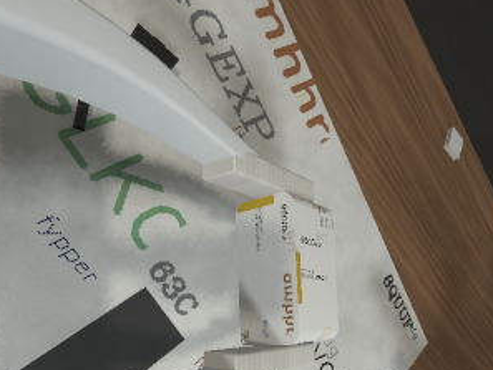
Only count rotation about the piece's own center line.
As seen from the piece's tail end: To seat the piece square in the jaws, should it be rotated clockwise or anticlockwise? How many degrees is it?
clockwise, 3°
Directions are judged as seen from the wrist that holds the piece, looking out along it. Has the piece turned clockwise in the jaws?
no
